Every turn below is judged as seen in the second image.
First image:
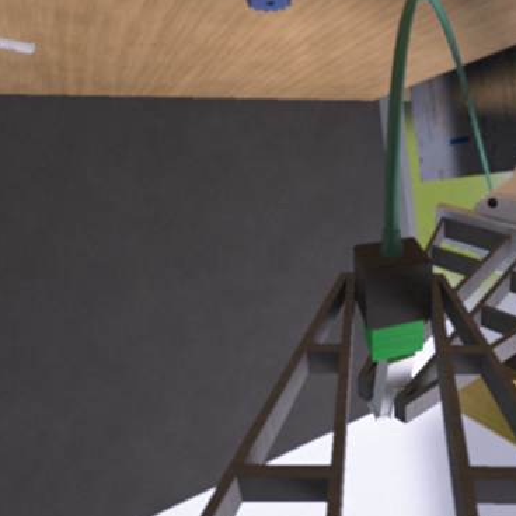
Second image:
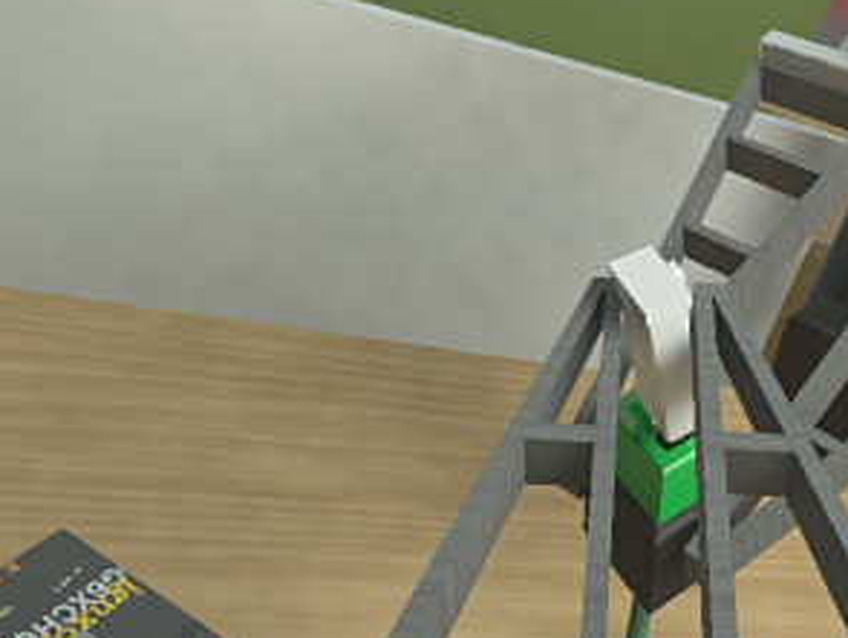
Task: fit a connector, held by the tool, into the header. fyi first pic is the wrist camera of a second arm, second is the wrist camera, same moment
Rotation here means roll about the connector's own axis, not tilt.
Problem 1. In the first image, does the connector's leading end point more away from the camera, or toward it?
toward
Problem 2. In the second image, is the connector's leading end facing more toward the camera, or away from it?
away
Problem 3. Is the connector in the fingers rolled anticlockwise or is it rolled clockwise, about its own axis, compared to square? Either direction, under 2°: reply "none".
anticlockwise
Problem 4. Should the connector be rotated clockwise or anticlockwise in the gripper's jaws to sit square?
clockwise
